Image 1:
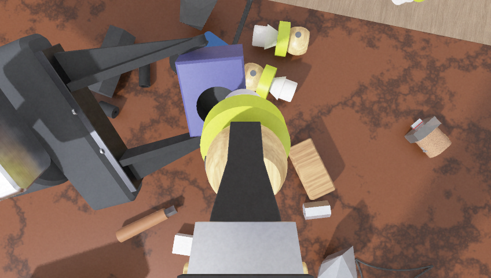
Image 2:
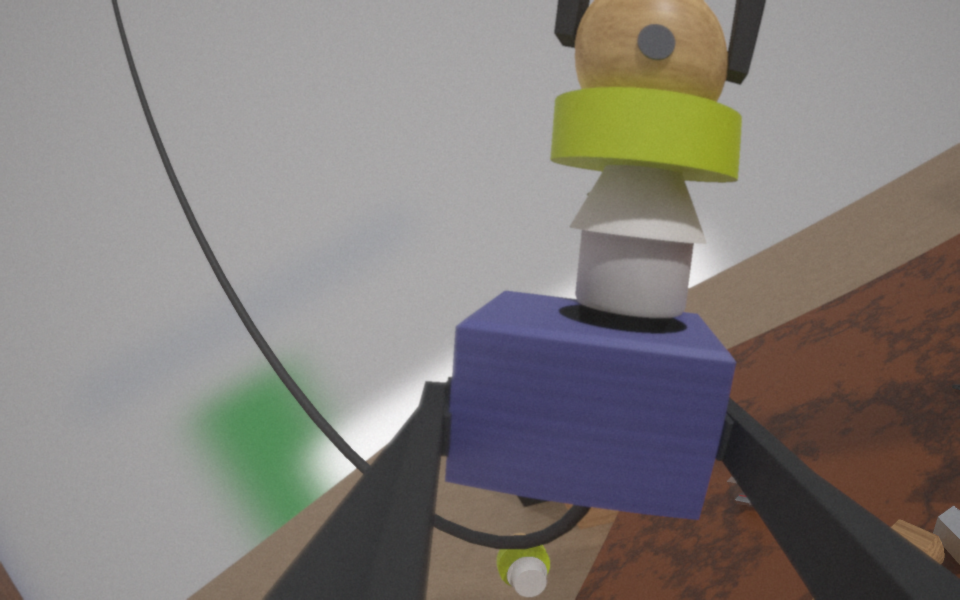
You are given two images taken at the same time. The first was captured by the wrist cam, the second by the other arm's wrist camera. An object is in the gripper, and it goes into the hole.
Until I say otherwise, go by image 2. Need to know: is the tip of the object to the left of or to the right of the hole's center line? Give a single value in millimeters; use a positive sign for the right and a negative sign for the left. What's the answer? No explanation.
+1.1
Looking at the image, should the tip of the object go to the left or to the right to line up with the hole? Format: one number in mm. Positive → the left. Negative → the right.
+1.1
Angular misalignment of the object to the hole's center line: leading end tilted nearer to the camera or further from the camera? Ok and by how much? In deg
0.0 degrees
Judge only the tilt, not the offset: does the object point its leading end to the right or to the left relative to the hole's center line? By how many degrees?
0.0 degrees
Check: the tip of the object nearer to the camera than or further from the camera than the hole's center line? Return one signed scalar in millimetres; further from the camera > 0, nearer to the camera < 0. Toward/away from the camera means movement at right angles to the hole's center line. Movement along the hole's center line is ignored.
+15.6
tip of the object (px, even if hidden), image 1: (243, 108)
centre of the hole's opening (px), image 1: (218, 107)
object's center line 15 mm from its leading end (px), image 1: (243, 118)
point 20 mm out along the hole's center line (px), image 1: (216, 122)
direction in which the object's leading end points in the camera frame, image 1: [-0.03, -0.51, 0.86]
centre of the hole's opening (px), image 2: (623, 317)
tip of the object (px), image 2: (629, 305)
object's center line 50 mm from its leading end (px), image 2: (649, 96)
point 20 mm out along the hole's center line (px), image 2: (634, 222)
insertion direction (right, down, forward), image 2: [-0.08, 0.98, 0.18]
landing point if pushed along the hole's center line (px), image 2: (629, 306)
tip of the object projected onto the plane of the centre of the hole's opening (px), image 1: (243, 108)
